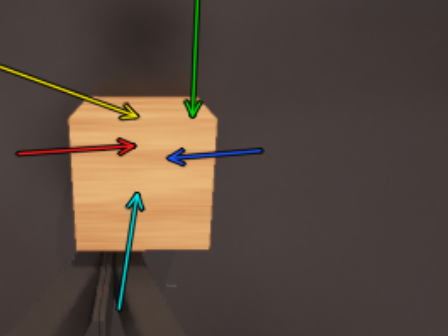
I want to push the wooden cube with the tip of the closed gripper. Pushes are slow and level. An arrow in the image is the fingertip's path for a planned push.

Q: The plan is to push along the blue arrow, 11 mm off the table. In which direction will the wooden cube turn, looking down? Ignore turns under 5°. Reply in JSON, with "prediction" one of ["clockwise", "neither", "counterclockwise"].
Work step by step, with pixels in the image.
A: The push goes from [261, 150] to [169, 158].
In the image, it goes mostly left.
The center of mass is at [143, 166]. Projected to the push's height, it's at [143, 160].
The push's line passes through the center of mass.
Pushing left, through the center of mass, slides it with almost no turn.
Answer: {"prediction": "neither"}
